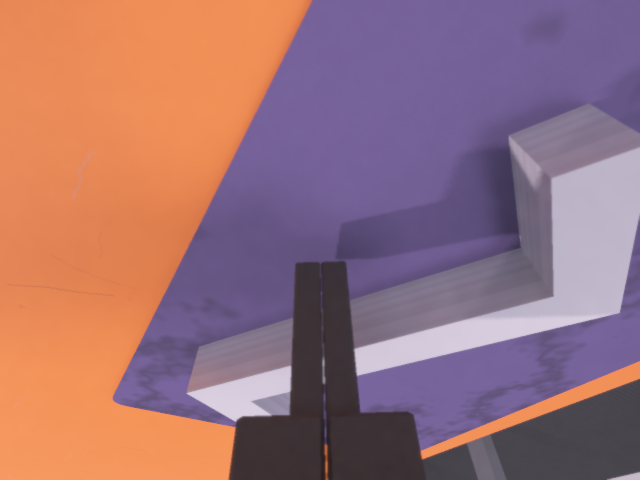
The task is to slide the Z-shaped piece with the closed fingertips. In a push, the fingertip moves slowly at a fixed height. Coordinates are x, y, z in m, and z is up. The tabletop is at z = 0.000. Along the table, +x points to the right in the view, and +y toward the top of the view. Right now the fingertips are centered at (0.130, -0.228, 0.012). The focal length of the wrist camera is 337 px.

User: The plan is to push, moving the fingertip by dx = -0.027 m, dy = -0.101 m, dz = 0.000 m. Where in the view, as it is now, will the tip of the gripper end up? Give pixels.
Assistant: (270, 404)

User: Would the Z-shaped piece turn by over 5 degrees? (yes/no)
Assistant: yes
